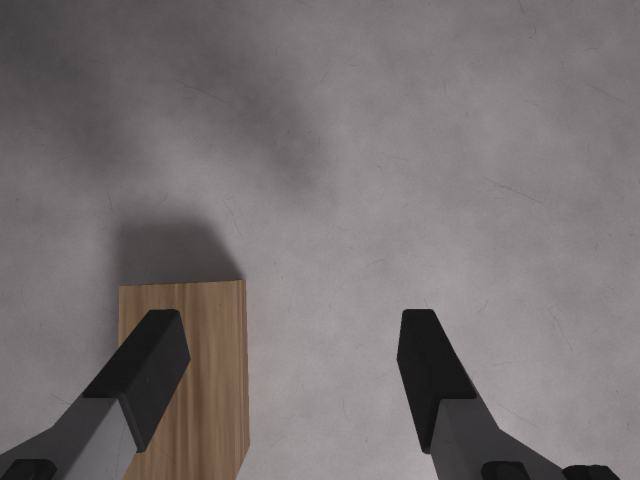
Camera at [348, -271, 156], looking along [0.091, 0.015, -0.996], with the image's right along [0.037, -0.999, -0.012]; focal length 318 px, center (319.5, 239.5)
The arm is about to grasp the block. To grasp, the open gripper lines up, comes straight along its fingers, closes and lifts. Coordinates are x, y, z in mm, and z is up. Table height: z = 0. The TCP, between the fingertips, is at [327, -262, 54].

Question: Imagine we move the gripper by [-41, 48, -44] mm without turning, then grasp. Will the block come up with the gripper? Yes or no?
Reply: Yes
